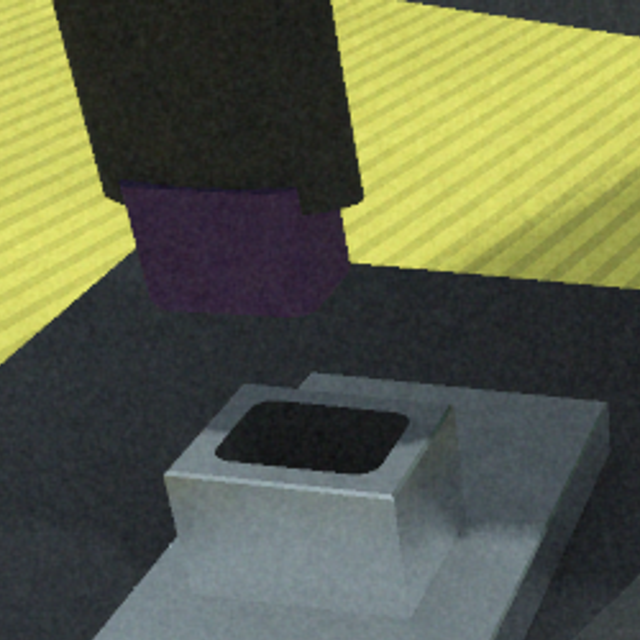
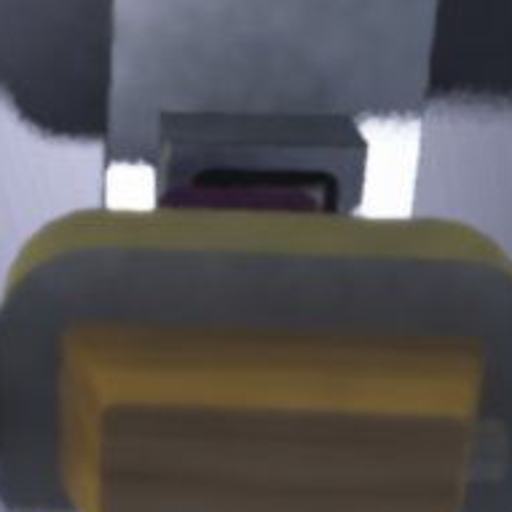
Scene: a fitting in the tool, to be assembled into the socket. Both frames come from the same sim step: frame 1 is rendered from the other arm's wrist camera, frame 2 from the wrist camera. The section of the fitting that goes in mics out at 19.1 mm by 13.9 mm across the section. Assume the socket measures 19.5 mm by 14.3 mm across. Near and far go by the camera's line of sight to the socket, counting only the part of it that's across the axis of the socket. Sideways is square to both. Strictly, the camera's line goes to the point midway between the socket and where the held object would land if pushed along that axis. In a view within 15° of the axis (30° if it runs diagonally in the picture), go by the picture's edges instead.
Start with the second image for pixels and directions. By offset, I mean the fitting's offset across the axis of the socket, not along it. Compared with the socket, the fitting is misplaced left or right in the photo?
Left

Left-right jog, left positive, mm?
-4.1 mm

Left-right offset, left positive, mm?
4.1 mm

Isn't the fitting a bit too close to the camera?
Yes

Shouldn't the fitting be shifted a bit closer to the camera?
No

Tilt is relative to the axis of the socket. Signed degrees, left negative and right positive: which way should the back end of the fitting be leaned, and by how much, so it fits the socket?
+2°

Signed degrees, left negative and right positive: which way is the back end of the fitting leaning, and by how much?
-2°
